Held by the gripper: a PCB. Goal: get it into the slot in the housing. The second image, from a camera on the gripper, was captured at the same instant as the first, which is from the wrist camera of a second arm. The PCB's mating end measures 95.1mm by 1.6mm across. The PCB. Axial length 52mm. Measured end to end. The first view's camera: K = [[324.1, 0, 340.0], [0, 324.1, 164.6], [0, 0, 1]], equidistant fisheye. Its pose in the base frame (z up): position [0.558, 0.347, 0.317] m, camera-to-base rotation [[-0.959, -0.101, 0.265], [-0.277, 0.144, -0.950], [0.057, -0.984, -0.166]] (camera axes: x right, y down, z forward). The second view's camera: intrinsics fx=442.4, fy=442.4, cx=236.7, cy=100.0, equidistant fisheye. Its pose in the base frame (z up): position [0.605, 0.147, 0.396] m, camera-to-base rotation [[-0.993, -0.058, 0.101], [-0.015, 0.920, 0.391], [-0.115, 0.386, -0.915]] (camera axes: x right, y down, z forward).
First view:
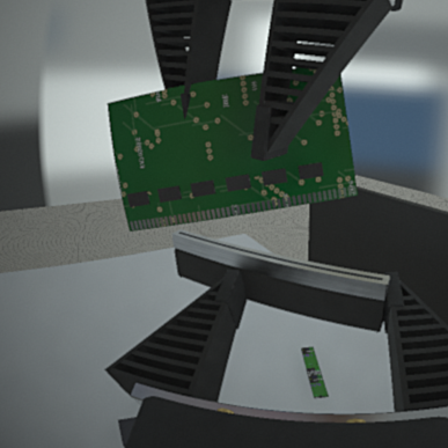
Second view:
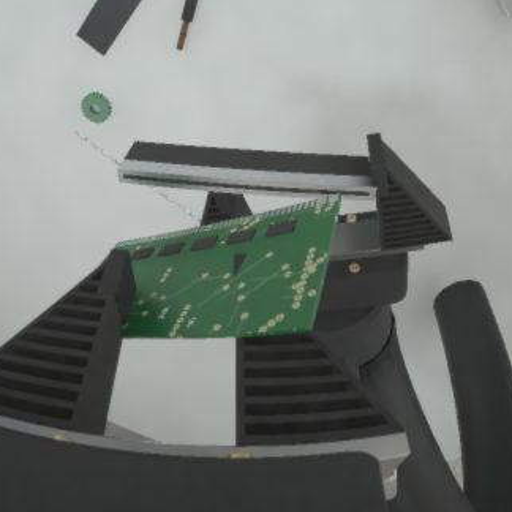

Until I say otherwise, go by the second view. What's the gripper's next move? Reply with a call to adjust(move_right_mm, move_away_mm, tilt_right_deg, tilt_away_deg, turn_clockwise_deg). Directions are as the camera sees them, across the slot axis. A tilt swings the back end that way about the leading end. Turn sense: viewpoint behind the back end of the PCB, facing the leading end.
adjust(8.0, -6.3, 12, -1, 28)
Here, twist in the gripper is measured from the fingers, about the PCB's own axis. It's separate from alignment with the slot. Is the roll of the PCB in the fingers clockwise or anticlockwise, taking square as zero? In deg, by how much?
28° anticlockwise
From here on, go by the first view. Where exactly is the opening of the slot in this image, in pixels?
(265, 255)
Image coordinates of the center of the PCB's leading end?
(238, 215)
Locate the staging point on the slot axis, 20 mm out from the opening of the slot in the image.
(264, 209)
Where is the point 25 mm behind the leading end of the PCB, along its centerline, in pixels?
(226, 151)
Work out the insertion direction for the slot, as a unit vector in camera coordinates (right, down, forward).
[-0.05, 0.98, 0.19]
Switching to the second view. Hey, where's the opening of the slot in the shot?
(243, 187)
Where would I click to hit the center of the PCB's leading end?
(213, 225)
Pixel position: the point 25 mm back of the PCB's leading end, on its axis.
(185, 272)
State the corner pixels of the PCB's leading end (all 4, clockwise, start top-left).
(122, 240), (333, 194), (335, 198), (124, 243)
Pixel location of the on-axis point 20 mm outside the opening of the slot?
(238, 220)
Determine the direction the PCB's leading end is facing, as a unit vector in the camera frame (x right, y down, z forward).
[0.31, -0.38, 0.87]
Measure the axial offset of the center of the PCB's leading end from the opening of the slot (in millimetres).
17.7
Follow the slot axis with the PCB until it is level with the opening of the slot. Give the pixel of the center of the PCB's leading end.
(220, 195)
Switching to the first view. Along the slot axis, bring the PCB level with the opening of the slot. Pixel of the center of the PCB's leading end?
(240, 256)
